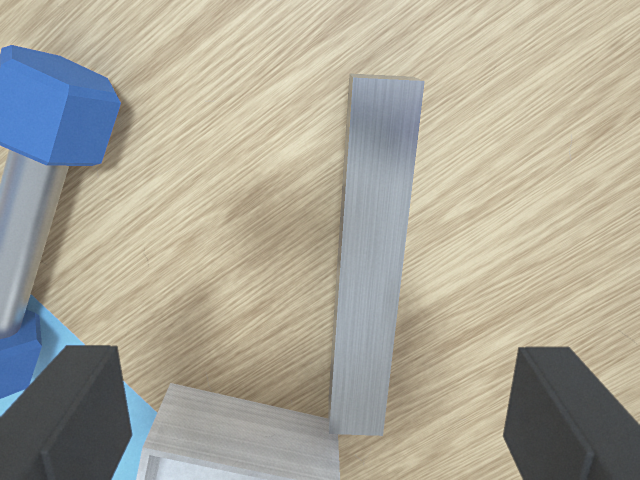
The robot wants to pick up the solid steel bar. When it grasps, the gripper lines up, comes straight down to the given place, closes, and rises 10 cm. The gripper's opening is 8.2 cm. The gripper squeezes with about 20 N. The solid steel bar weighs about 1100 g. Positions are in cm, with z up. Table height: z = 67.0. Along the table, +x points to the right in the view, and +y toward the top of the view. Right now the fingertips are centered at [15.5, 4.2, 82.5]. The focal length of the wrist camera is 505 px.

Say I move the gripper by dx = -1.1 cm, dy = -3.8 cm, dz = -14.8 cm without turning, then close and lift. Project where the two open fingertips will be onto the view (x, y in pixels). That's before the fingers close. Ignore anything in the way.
[216, 266] and [376, 266]

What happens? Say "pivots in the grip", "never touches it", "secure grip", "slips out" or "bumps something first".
bumps something first
